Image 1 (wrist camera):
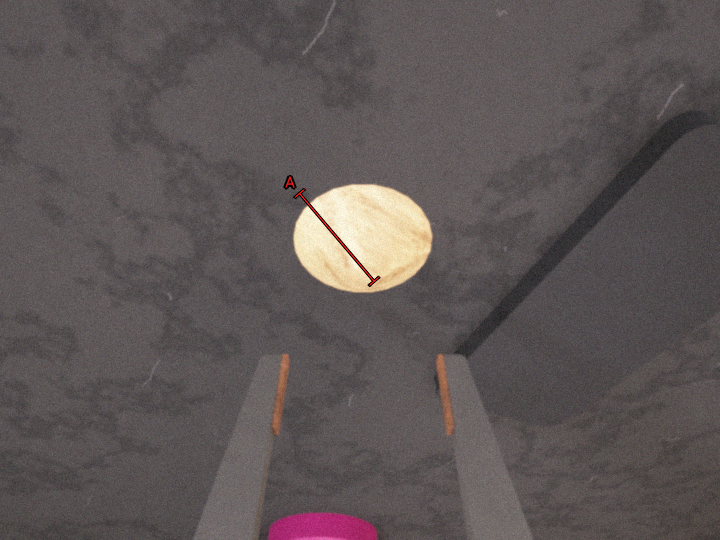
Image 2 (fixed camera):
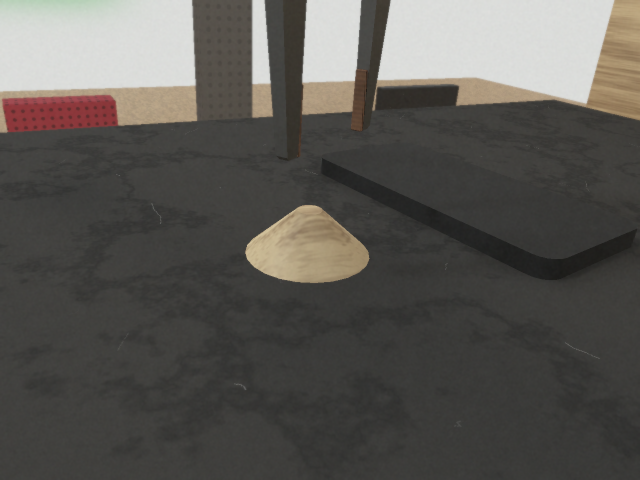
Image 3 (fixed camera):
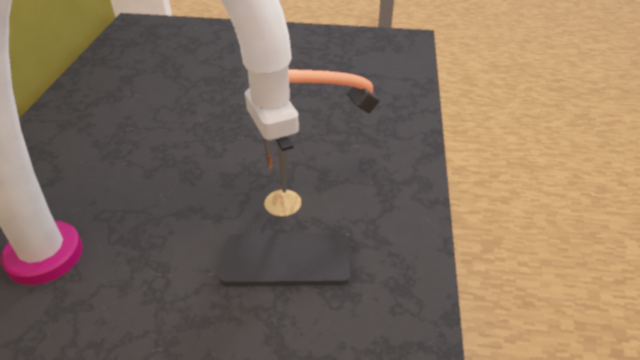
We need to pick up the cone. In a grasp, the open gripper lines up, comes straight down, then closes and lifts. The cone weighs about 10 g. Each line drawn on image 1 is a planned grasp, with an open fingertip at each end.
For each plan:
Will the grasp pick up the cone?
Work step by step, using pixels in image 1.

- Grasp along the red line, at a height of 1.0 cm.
Open fingertips: (299, 193) and (374, 281)
Way in: a finger hits the cone at (379, 285).
Answer: No.
